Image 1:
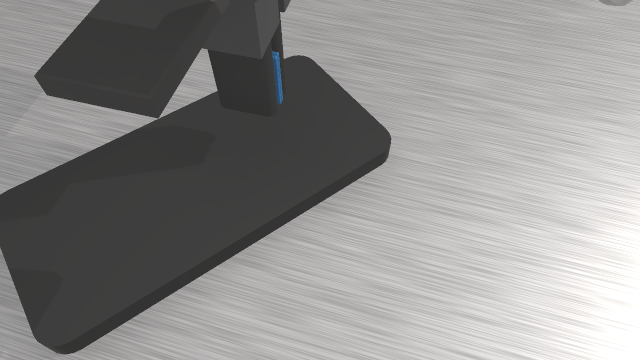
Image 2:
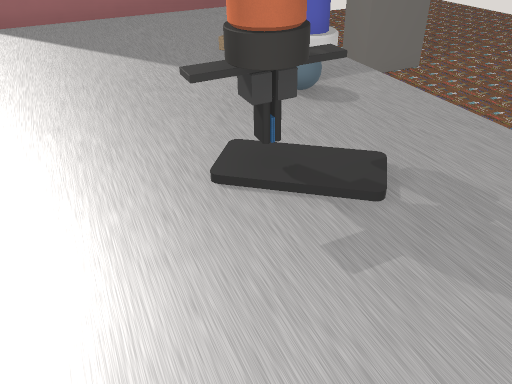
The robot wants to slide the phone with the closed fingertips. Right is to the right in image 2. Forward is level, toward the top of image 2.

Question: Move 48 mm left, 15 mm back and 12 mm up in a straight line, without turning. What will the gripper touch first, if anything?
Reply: Nothing
